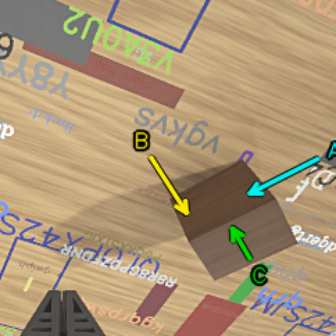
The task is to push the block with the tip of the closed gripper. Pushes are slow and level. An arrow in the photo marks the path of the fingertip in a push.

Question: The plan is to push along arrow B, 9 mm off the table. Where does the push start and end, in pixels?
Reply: From (151, 157) to (186, 212)

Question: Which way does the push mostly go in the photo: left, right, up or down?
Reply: down

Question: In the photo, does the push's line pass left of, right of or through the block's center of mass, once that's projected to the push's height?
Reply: Left of it

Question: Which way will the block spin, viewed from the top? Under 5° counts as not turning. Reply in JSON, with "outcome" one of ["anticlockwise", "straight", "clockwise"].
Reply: {"outcome": "anticlockwise"}
